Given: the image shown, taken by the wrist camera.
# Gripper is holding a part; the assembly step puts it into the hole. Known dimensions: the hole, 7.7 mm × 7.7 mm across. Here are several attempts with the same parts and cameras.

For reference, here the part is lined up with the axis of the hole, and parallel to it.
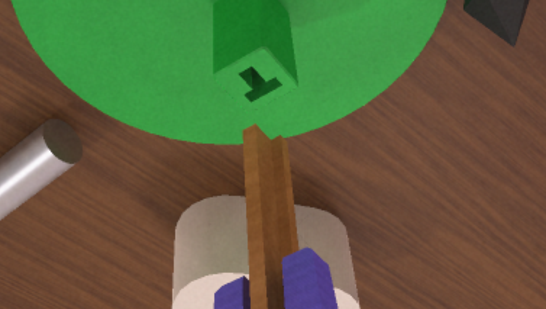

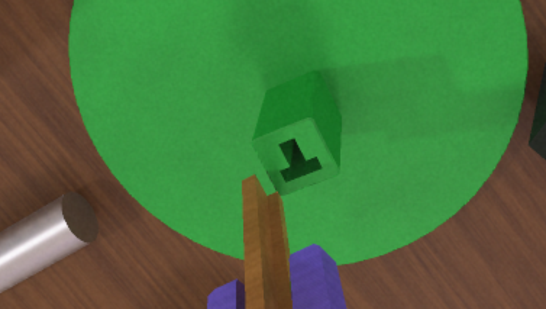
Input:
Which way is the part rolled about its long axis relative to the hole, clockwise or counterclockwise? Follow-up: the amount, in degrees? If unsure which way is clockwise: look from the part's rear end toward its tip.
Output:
Counterclockwise, 1°
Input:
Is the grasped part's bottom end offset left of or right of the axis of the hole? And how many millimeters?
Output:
Left, 6 mm
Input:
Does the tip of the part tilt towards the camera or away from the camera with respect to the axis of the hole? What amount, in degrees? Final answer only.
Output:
Away, 6°
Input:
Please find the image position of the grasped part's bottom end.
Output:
(257, 193)

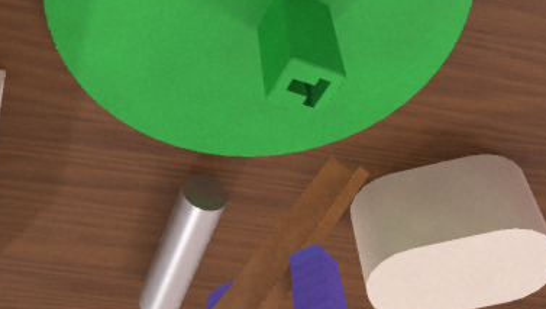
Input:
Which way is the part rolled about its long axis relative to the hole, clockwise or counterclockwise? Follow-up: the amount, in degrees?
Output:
0°
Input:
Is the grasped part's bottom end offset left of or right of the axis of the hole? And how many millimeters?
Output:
Right, 4 mm
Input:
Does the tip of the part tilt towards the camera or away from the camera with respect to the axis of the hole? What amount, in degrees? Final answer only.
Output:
Away, 19°
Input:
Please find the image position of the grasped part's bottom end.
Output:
(343, 173)

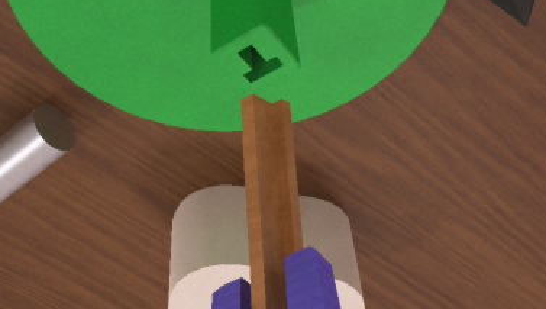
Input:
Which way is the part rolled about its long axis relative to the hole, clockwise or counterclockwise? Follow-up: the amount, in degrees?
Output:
Counterclockwise, 10°
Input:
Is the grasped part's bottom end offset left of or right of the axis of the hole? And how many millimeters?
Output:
0 mm
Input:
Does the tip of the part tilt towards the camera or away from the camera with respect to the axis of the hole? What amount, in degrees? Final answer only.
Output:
Towards, 19°
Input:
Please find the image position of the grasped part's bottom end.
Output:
(260, 103)

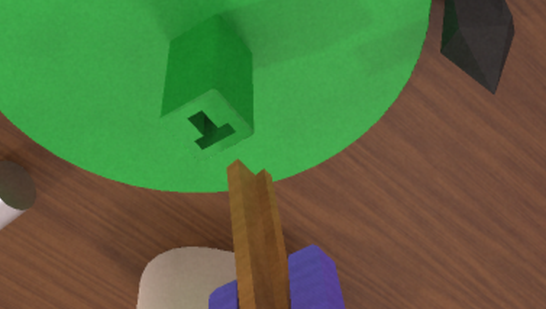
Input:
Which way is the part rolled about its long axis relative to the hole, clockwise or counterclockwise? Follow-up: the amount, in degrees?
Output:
Counterclockwise, 6°
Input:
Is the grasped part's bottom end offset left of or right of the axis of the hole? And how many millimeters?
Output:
Right, 7 mm
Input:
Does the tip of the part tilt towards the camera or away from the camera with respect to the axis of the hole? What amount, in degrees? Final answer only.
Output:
Away, 12°
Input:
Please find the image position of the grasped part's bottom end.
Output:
(244, 174)

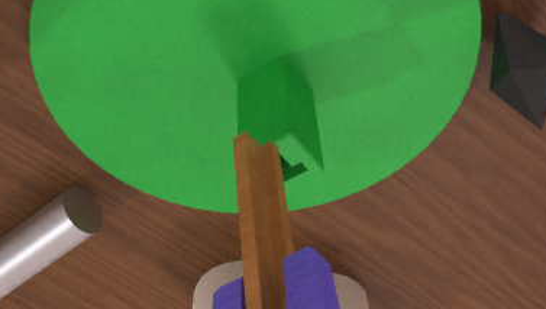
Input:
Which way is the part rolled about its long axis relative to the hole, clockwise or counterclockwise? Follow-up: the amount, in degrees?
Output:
Counterclockwise, 5°
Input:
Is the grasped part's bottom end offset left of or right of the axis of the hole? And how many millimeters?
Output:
Left, 6 mm
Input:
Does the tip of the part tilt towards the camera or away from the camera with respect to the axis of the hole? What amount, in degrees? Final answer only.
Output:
Away, 1°
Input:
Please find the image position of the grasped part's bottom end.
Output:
(251, 146)

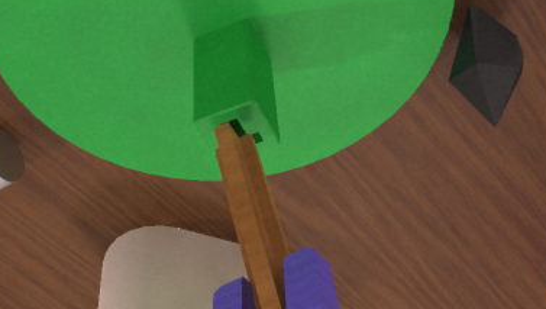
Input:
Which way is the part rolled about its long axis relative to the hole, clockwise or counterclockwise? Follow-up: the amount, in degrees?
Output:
0°
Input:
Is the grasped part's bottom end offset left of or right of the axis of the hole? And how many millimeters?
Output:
Left, 2 mm
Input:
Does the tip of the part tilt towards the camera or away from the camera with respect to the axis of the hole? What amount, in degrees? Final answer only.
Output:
Towards, 1°
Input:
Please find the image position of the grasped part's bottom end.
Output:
(229, 136)

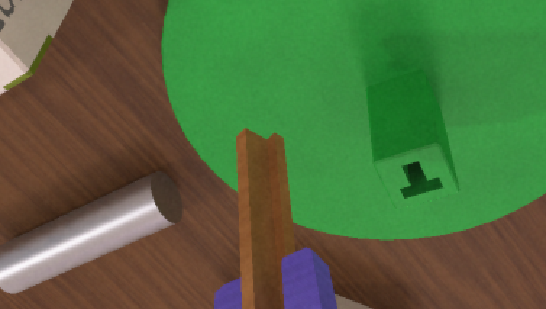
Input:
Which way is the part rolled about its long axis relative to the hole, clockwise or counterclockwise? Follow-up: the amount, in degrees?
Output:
Counterclockwise, 27°
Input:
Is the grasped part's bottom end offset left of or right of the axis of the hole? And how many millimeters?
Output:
Left, 29 mm
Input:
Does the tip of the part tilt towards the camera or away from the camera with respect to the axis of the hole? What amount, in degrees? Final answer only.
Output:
Towards, 6°
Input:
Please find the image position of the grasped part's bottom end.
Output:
(256, 140)
